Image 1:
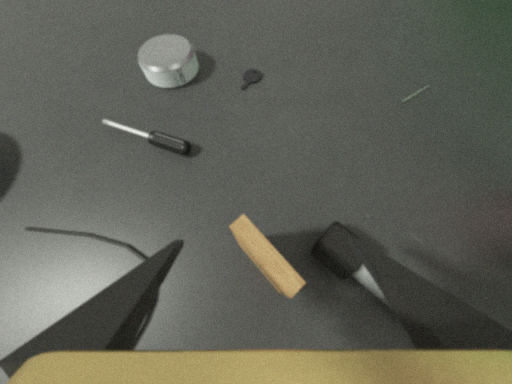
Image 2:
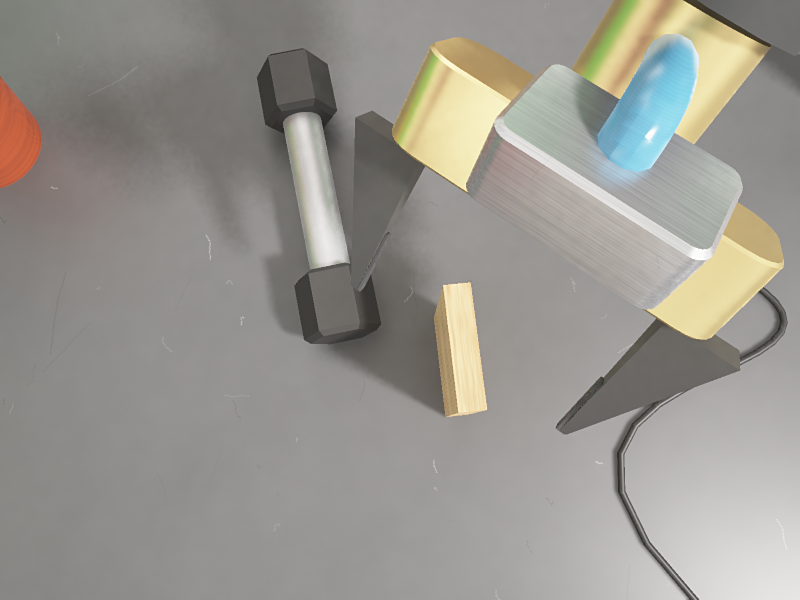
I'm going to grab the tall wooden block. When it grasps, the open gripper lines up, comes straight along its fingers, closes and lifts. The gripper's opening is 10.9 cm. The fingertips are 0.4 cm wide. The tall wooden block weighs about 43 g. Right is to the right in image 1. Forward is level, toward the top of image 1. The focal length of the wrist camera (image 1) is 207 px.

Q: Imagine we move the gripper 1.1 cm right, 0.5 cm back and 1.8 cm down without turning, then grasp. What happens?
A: It's held firmly, and lifts cleanly.
